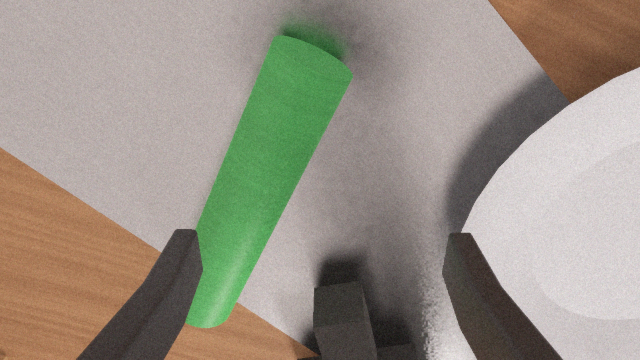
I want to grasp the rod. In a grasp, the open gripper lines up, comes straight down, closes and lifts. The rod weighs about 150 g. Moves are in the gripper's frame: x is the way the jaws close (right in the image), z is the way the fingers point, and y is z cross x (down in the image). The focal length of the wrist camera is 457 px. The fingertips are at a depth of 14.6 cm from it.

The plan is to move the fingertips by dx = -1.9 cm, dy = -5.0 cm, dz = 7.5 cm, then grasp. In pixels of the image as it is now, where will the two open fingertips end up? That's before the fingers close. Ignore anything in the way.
(181, 35) and (373, 36)

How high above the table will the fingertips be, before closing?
2.3 cm

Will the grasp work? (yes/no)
no
